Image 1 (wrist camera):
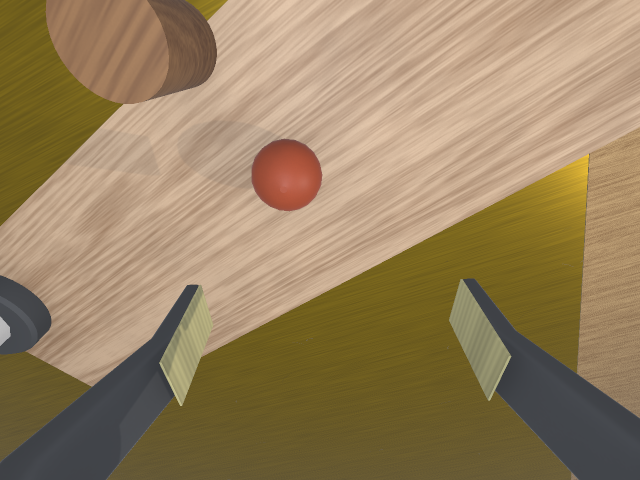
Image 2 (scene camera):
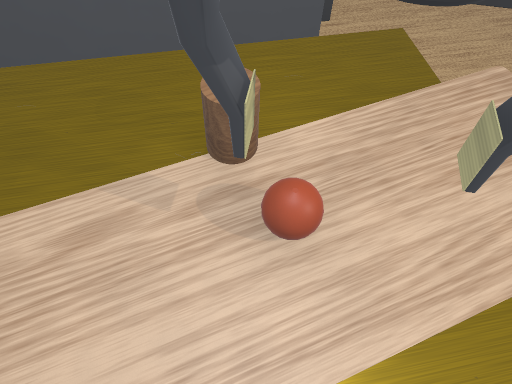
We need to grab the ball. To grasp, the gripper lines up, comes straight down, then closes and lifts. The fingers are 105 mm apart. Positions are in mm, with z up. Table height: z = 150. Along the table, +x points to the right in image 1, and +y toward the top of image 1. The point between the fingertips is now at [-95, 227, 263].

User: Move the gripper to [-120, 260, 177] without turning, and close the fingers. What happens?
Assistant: It's held firmly, and lifts cleanly.

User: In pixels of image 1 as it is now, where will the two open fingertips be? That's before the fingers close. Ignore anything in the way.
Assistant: [199, 164] and [372, 160]

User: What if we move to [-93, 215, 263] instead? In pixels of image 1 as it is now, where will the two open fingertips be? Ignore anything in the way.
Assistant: [216, 324] and [452, 320]

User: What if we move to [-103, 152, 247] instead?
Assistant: [226, 377] and [400, 374]

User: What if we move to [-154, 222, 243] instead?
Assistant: [100, 283] and [314, 279]

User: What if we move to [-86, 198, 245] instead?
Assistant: [244, 322] and [445, 318]
